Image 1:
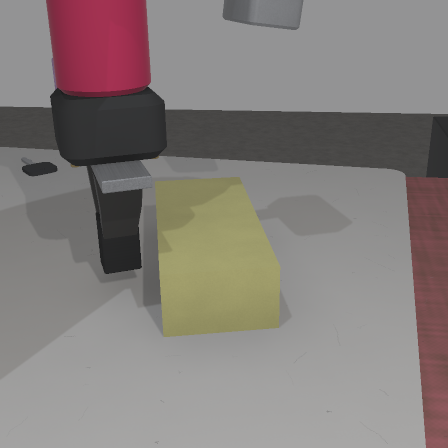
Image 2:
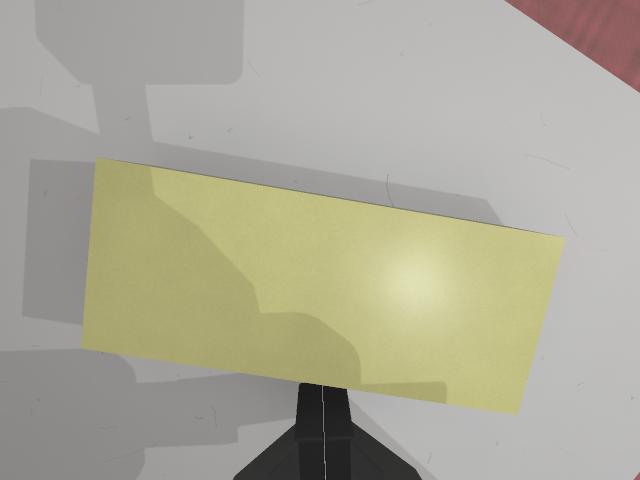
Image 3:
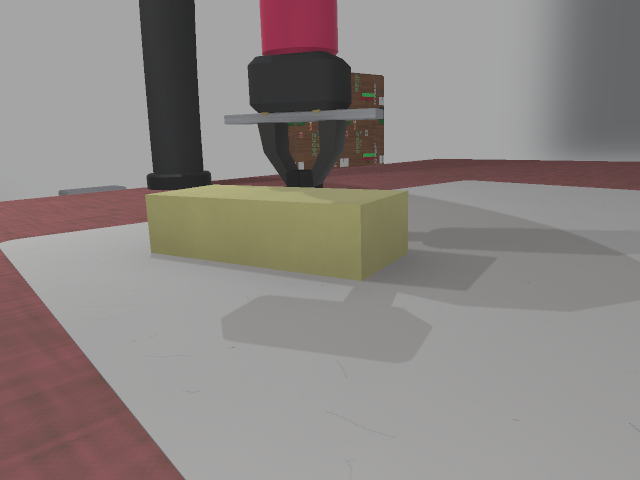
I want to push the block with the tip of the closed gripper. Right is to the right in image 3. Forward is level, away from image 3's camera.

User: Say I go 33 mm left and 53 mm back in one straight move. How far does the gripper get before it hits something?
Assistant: About 10 mm
